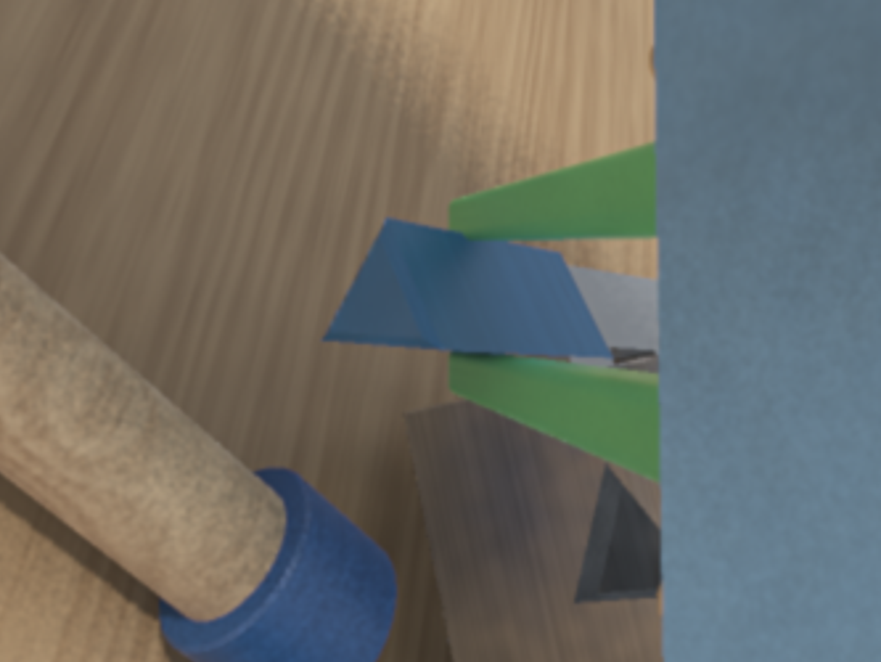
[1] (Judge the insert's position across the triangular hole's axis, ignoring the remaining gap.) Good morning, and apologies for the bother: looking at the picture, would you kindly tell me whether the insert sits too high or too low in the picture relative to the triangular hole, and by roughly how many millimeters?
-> Too high, by 30.1 mm
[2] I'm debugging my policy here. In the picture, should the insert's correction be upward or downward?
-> Downward
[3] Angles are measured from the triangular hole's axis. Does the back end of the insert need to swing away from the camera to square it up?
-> Yes
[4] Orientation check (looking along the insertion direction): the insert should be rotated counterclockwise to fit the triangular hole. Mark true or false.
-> True
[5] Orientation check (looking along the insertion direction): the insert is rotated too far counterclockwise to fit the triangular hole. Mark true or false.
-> False
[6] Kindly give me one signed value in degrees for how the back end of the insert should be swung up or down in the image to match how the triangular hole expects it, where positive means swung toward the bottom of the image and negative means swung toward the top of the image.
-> +3°
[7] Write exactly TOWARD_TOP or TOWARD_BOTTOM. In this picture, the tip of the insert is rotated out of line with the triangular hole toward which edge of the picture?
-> TOWARD_BOTTOM
